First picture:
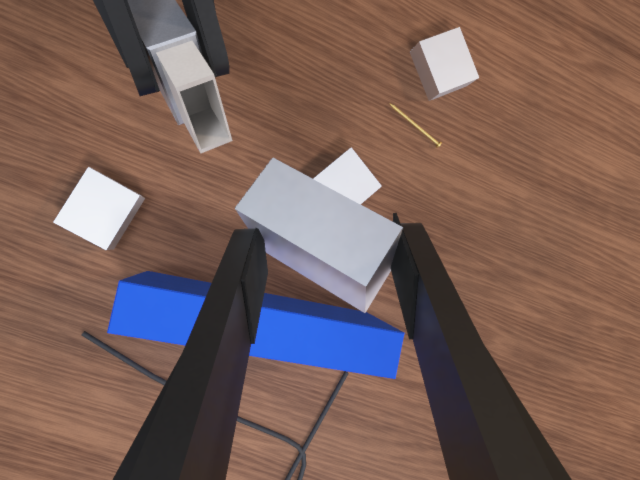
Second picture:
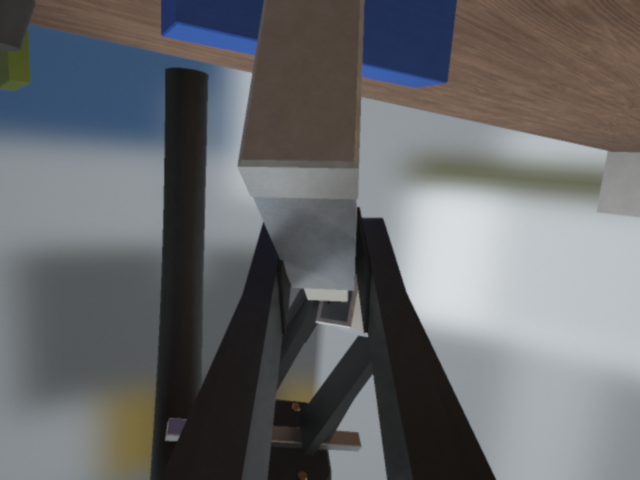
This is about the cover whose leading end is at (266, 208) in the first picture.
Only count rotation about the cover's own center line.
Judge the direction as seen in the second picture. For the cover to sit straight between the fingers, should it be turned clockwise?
no
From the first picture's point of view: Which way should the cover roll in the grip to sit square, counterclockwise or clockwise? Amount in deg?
clockwise, 6.3 deg
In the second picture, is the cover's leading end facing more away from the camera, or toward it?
toward
